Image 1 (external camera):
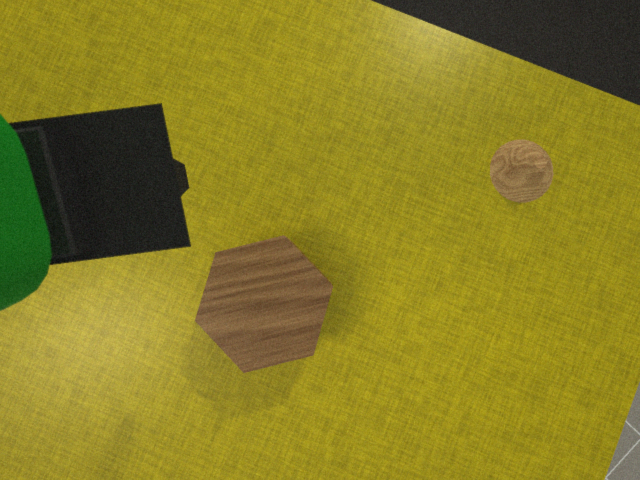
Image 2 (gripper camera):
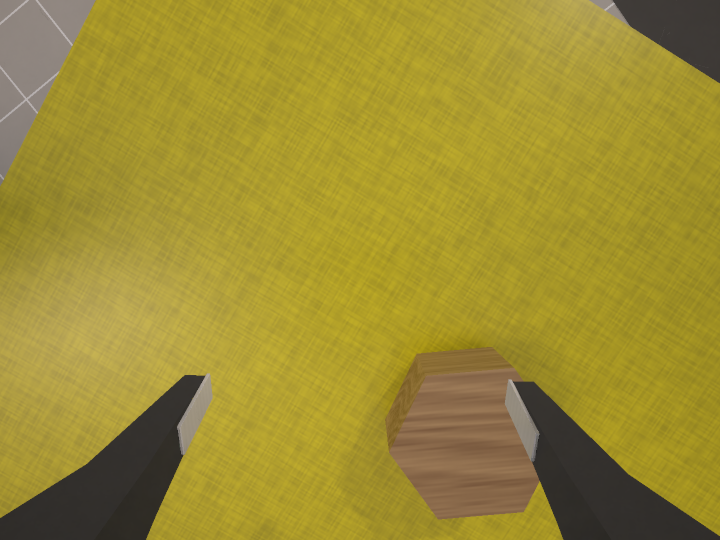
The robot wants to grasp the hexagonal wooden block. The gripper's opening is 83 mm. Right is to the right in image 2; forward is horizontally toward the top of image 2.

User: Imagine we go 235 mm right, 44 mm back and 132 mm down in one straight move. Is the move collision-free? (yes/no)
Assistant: no
